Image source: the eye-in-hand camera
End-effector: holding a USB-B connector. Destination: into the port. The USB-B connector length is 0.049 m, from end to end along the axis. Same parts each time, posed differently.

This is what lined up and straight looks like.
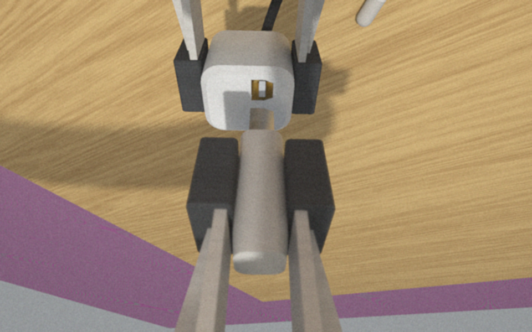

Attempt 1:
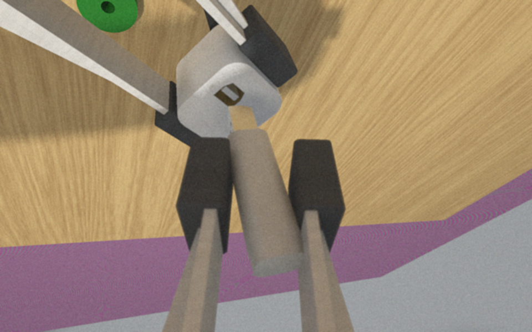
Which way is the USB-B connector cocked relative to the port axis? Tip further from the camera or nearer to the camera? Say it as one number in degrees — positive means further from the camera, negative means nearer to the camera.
-2
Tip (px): [239, 115]

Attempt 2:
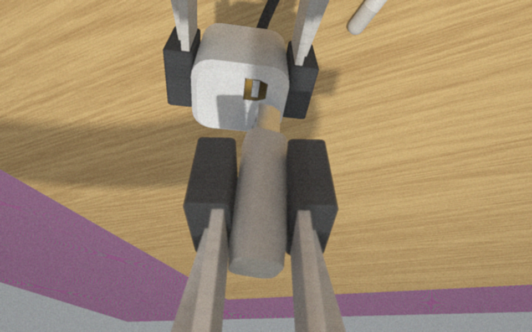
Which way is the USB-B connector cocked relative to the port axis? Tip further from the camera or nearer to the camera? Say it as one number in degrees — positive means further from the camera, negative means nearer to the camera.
-4
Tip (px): [266, 114]

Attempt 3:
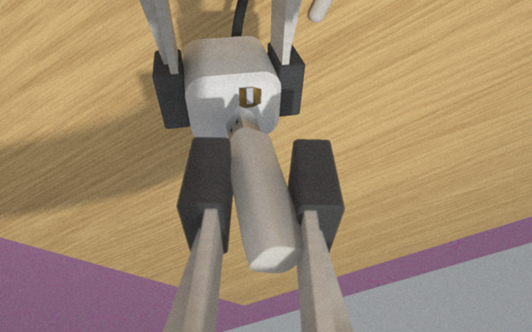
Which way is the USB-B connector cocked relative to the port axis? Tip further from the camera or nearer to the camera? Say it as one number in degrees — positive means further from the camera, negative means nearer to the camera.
0
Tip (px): [241, 118]

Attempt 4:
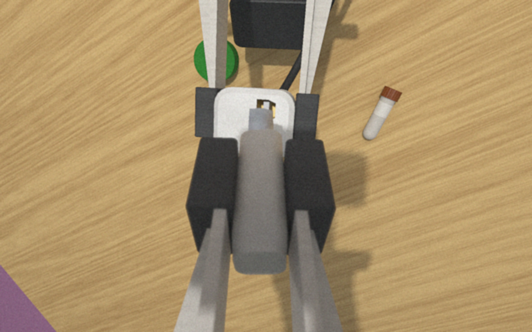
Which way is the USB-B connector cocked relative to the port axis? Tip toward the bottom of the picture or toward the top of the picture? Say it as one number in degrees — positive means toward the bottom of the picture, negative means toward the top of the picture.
-32
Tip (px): [261, 117]

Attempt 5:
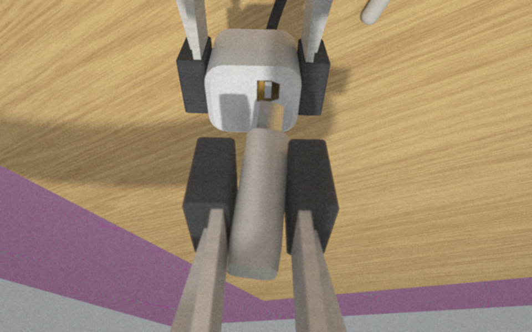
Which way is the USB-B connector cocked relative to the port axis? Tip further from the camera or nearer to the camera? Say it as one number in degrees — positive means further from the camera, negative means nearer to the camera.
-9
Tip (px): [270, 110]

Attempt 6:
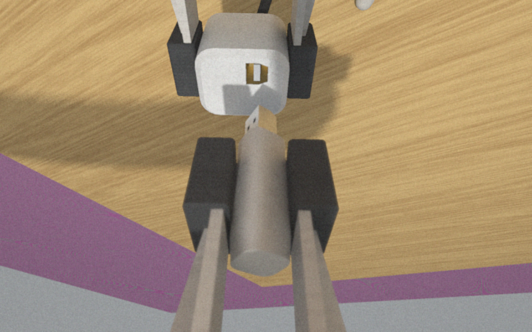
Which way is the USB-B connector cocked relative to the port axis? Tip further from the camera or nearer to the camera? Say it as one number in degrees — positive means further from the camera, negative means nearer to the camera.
+2
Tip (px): [261, 117]

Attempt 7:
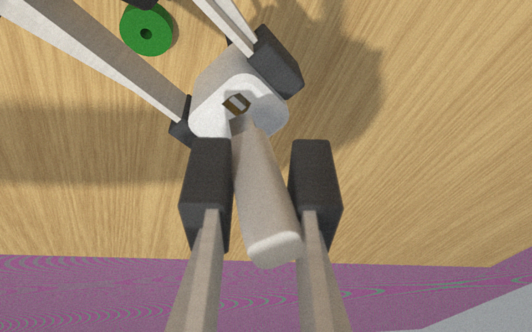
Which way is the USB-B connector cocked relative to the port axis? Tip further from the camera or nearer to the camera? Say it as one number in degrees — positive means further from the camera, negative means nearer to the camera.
+4
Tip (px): [243, 124]
